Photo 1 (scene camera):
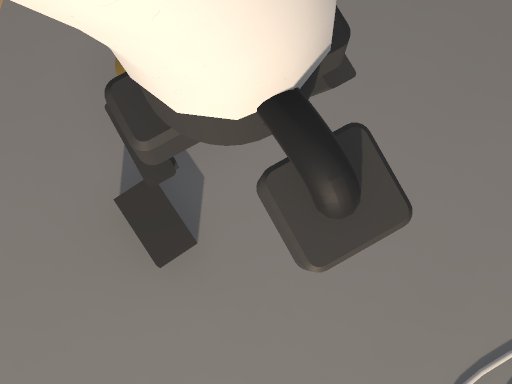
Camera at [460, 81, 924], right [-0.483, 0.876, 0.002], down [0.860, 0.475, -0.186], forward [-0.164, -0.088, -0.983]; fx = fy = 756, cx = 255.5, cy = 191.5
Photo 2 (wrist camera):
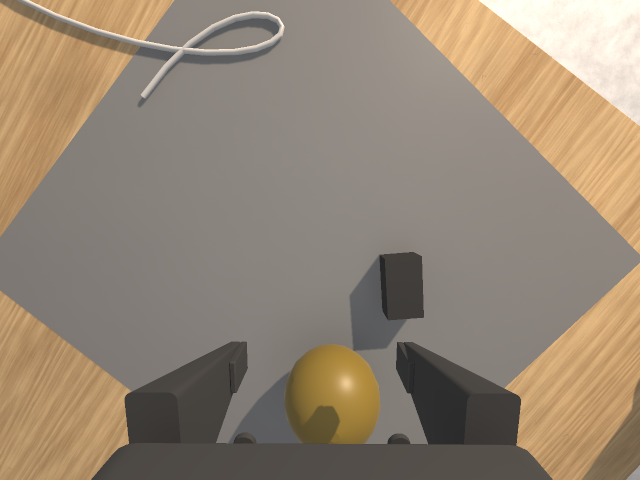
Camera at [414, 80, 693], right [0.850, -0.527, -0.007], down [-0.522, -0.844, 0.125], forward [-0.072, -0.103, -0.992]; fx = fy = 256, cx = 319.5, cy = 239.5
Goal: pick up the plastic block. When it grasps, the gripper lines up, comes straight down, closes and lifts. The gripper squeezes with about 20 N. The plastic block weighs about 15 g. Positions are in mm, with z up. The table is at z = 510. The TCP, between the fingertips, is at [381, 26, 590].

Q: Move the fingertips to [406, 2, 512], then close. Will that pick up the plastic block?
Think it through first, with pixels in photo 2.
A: Open fingertips: [324, 304] and [412, 305]
Their height above the table: 2 mm
Way in: a finger hits the plastic block at [419, 317].
Answer: No
